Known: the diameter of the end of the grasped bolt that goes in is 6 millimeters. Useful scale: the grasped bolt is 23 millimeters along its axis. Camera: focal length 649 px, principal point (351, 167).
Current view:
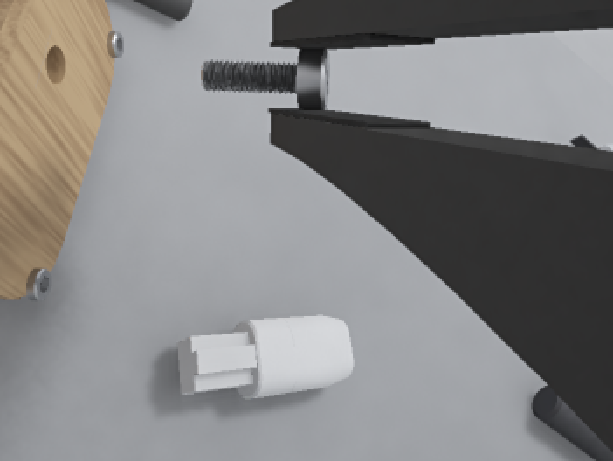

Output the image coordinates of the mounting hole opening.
(56, 65)

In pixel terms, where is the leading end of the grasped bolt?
(205, 75)

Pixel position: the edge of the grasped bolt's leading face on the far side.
(209, 75)

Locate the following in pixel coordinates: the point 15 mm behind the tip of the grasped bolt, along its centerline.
(285, 78)

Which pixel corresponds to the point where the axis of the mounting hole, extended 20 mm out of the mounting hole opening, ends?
(158, 68)

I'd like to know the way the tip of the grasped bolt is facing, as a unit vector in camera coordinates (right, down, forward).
[-1.00, -0.04, 0.05]

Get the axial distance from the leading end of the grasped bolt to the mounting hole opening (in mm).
29.4 mm

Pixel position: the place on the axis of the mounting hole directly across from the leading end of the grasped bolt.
(207, 70)

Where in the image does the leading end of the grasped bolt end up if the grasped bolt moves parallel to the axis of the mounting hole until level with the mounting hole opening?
(51, 69)

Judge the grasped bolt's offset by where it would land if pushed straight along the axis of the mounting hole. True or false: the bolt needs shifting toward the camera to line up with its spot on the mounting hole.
False

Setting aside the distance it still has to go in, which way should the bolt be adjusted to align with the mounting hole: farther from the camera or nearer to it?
Farther

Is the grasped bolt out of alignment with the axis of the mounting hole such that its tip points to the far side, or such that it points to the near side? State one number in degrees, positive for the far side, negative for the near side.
0

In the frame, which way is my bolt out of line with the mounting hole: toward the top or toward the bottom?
bottom

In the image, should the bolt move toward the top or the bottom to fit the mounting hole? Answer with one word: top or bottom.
top
